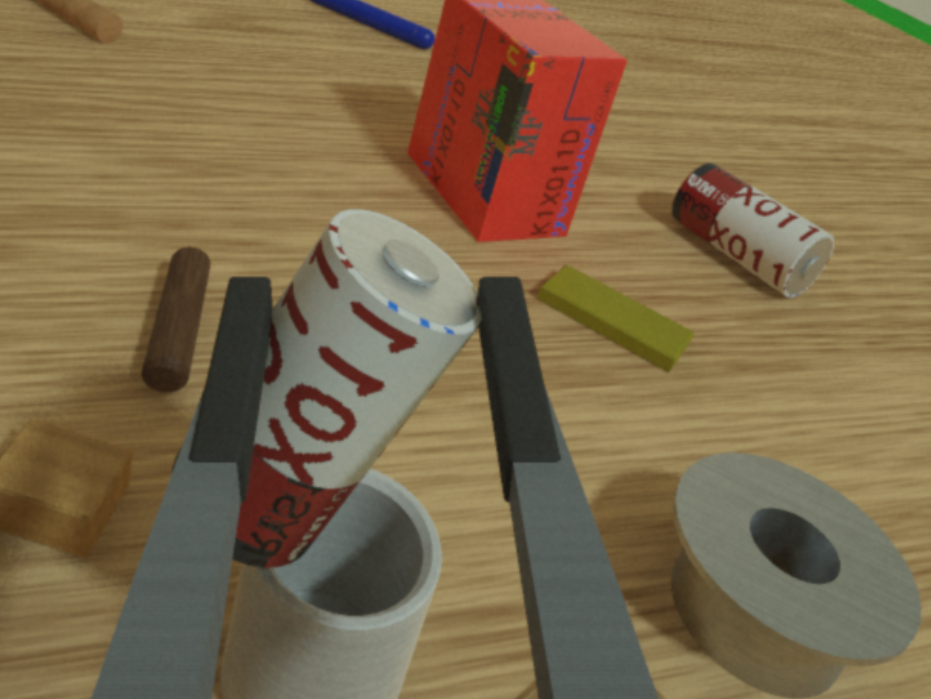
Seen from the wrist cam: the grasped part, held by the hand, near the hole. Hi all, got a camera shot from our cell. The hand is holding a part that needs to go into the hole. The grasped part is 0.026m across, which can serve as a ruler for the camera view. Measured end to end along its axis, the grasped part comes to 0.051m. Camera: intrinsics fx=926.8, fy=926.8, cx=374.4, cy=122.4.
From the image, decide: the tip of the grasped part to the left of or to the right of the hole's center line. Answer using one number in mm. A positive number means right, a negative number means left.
-17.7
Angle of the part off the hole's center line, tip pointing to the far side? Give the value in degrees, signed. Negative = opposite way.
-5.8
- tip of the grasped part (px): (244, 496)
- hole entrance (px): (346, 536)
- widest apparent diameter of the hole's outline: 161 px
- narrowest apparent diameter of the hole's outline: 132 px
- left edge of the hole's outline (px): (269, 518)
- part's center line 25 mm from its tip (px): (322, 388)
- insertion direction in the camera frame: [-0.20, 0.88, 0.43]
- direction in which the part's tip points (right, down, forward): [-0.52, 0.79, 0.32]
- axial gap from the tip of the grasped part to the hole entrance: 5.6 mm
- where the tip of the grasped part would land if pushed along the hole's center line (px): (240, 520)
